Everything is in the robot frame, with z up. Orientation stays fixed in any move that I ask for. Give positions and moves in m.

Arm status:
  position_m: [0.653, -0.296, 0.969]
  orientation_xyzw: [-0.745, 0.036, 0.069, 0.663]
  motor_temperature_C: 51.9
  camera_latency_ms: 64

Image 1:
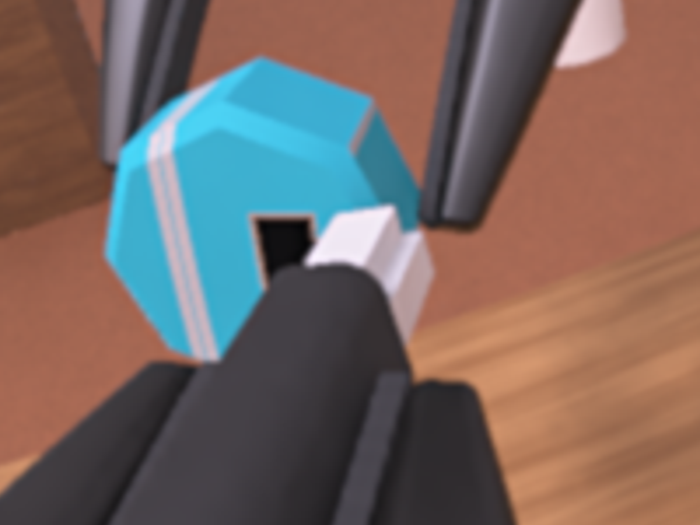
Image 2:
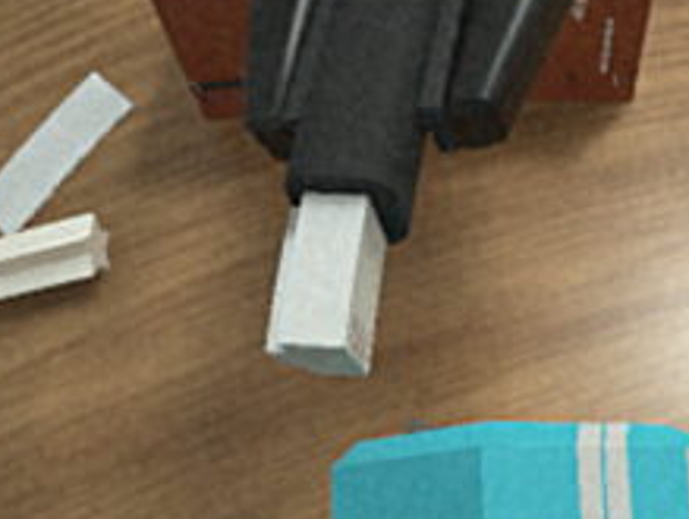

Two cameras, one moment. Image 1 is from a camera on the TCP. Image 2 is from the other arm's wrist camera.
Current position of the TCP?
[0.653, -0.296, 0.969]

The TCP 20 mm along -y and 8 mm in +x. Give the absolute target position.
[0.661, -0.316, 0.969]
